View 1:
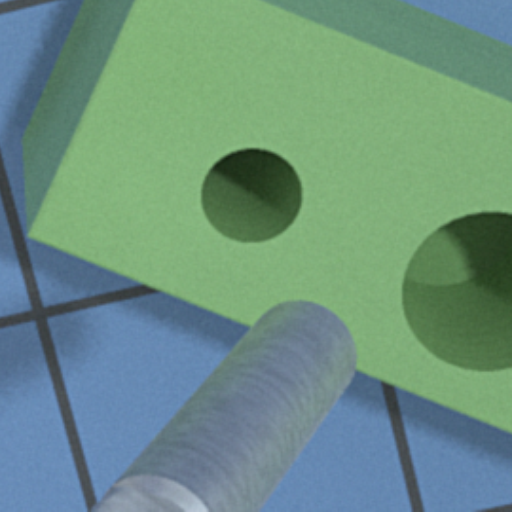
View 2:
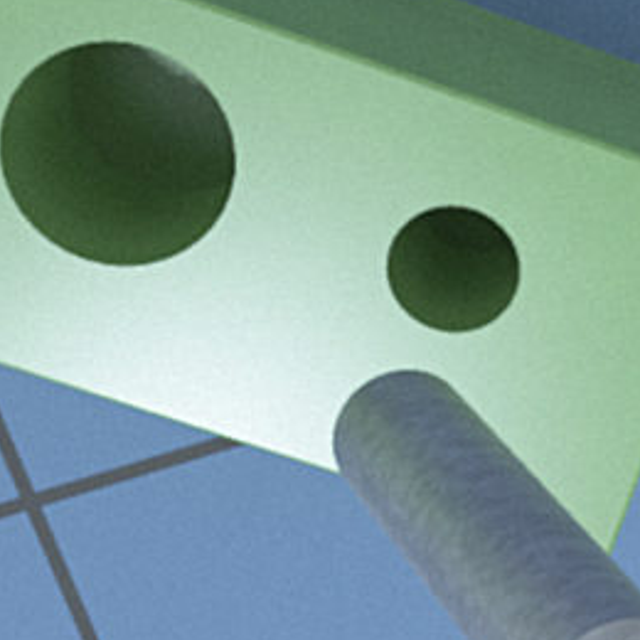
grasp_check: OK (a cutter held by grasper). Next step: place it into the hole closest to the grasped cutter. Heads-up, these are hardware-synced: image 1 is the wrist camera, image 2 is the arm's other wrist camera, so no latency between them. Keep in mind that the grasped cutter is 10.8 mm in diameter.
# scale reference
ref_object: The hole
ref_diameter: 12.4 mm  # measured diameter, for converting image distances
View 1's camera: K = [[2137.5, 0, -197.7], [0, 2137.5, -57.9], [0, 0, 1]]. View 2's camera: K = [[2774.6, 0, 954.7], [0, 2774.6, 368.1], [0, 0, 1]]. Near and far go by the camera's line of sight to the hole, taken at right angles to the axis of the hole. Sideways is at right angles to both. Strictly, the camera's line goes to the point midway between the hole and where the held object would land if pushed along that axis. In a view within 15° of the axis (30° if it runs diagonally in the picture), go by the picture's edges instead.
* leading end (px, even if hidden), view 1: [306, 347]
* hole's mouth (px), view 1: [251, 195]
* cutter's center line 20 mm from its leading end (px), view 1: [253, 415]
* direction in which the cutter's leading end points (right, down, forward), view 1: [0.46, -0.15, 0.88]
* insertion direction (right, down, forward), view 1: [0.08, -0.23, 0.97]
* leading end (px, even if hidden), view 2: [397, 430]
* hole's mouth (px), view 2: [453, 269]
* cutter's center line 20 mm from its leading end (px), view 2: [477, 526]
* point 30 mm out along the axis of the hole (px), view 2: [419, 369]
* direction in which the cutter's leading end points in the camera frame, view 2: [-0.45, -0.32, 0.83]
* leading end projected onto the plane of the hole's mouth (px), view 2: [452, 269]
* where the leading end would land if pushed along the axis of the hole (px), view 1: [252, 196]
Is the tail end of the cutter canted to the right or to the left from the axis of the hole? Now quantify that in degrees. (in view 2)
22 deg right
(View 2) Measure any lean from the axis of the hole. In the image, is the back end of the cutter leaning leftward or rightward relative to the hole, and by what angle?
Rightward, 22°
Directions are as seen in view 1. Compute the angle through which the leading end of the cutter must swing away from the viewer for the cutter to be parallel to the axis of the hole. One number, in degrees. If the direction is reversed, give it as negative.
-11
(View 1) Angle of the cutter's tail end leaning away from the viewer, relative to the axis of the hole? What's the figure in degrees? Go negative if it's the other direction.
-11
